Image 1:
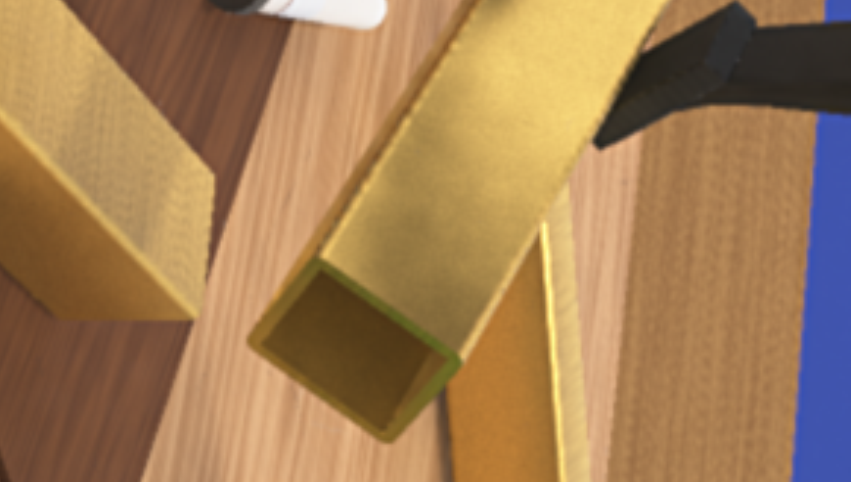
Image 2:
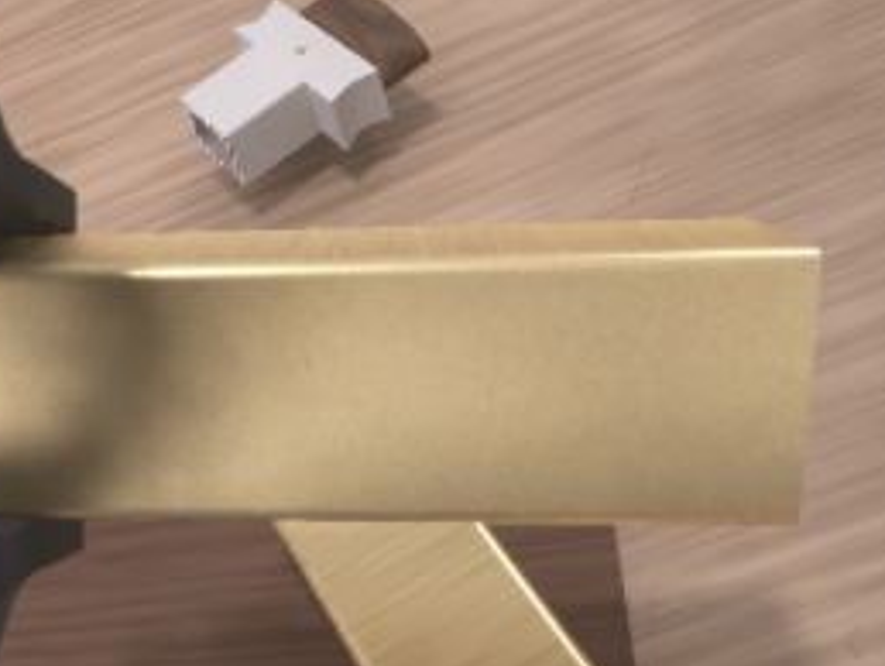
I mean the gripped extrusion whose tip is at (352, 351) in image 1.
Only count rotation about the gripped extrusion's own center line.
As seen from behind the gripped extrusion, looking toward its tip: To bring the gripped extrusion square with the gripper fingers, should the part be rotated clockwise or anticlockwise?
anticlockwise
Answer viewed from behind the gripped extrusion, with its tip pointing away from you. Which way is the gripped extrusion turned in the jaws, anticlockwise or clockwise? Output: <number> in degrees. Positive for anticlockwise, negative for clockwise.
-15.0
